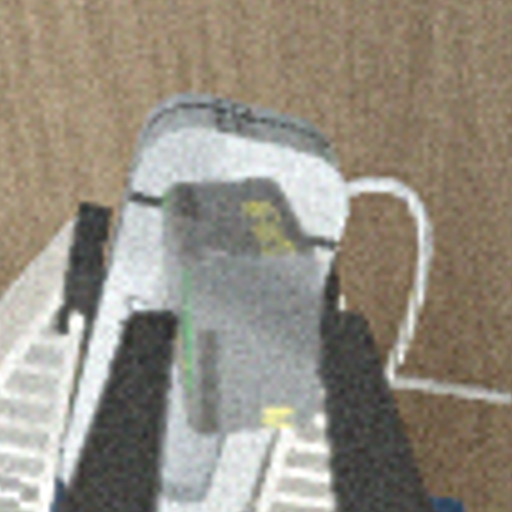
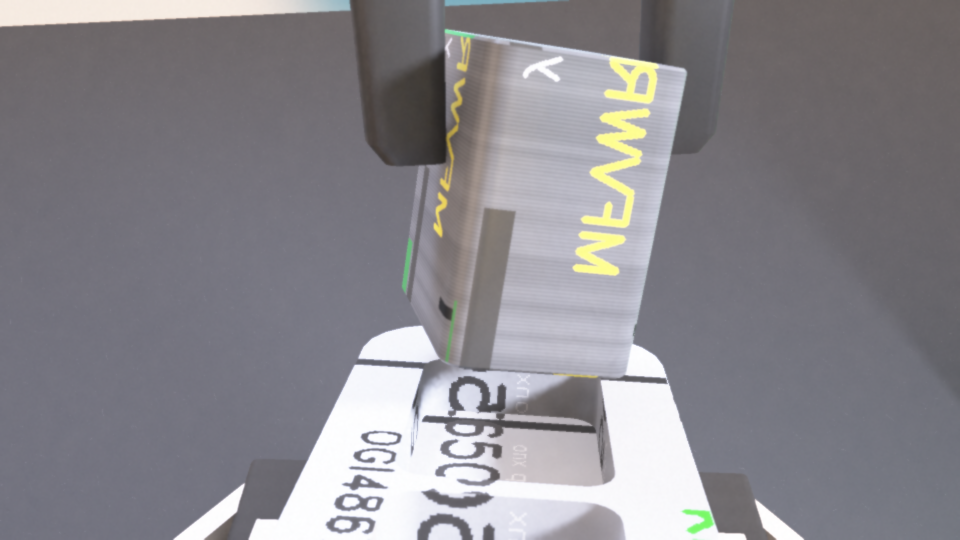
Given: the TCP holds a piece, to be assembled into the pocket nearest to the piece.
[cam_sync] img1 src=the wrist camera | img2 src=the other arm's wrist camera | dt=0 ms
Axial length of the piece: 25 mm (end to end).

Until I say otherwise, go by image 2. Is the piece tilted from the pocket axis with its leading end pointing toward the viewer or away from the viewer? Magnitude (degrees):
Toward, 2.5 degrees
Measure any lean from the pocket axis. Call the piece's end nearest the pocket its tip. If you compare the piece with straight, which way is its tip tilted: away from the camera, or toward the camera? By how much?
Toward the camera, 2.5 degrees
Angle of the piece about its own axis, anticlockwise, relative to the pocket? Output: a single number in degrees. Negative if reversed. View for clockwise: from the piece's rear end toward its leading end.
15.9
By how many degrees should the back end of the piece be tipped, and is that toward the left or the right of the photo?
6.1°, toward the left.
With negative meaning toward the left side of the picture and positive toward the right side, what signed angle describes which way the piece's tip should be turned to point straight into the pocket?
+6.1°
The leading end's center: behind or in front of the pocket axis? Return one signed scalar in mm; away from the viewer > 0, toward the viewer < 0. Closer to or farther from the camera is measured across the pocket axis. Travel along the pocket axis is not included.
6.3
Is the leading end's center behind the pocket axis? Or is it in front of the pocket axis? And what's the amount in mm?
Behind, 6.3 mm
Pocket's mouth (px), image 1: [216, 282]
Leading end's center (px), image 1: [223, 260]
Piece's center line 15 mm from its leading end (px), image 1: [240, 308]
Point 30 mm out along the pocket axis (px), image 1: [222, 392]
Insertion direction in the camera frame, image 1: [-0.05, -0.42, 0.91]
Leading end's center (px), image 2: [504, 327]
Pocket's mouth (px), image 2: [508, 413]
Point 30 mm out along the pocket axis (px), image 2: [528, 62]
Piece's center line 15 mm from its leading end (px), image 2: [531, 166]
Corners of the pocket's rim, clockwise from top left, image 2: [426, 356], [598, 367], [618, 489], [390, 473]
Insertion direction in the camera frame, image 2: [-0.04, 0.96, 0.28]
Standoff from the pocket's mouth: 5.7 mm
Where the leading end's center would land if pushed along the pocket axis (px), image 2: [501, 385]
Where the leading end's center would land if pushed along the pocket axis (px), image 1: [221, 242]
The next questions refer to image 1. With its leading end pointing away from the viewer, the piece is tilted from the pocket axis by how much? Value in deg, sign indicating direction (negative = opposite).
0.4
